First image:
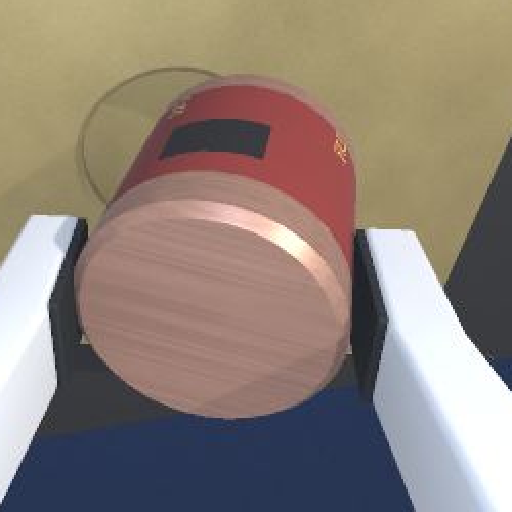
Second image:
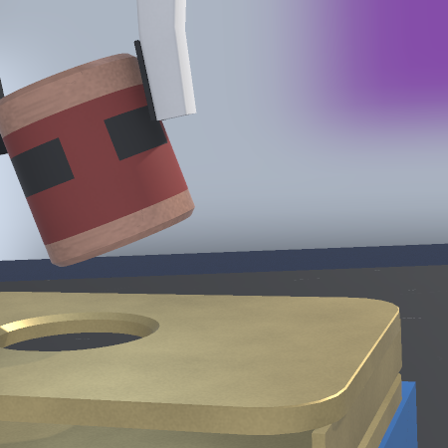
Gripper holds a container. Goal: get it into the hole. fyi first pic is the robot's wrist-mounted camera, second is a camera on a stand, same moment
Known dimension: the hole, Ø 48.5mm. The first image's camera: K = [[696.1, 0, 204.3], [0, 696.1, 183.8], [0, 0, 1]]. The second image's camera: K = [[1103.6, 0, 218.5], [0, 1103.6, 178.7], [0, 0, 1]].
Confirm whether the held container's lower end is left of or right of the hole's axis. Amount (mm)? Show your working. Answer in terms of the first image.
Leading end at (251, 167), hole at (175, 159)
Gap along the axis ≈ 25.4 mm
Pushed straight in, it lands at (233, 118)
Its miss has a component of 66.5 px right
Scale that way ≈ 3.81 px/mm
Offset = 66.5 / 3.81 = 17.5 mm
=> right, 17.5 mm
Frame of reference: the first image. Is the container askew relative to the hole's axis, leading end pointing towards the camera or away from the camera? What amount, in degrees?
away, 5 deg
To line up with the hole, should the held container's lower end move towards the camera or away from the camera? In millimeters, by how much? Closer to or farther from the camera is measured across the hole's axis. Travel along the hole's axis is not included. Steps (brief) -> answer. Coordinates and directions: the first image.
The first image: leading end at (251, 167), hole at (175, 159)
The second image: leading end at (126, 240), hole at (73, 330)
Let g be the gap along the axis, d the offset away from the first image's camera, and s the offset to the right in the first image
s ≈ 17.5 mm
In the first image it looks 5.0 mm out along the axis: 0.5 g + 0.86 d - 0.08 s = 5.0
In the second image it looks 26.3 mm out along the axis: 0.98 g - 0.21 d - 0.01 s = 26.3
Solving: g = 25.4 mm, d = -7.3 mm
=> away, 7.3 mm
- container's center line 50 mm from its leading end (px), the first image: (208, 314)
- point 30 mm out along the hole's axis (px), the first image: (187, 223)
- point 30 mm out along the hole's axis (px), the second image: (67, 232)
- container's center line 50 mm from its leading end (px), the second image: (66, 89)
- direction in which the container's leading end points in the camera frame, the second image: [0.36, 0.93, 0.04]
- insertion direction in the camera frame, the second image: [0.04, 1.00, 0.09]
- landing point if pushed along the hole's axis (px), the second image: (130, 321)
